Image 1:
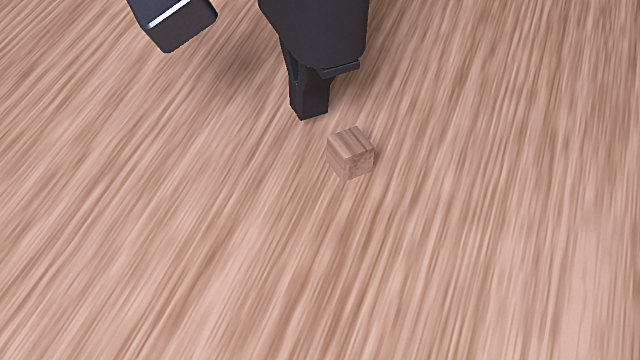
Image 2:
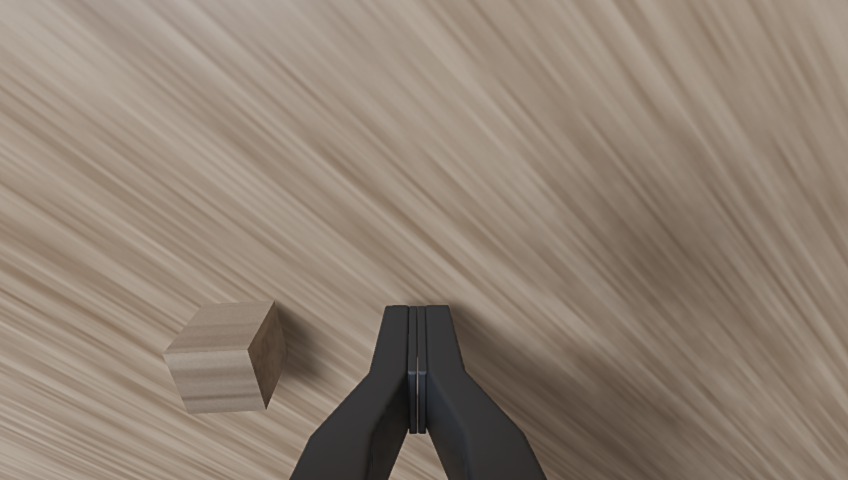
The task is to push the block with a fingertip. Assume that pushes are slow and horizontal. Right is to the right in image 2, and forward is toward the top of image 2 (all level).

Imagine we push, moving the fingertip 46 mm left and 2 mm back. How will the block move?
It slides along with almost no turn.

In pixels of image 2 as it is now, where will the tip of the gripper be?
(264, 342)

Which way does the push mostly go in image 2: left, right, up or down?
left

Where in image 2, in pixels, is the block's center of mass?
(233, 354)
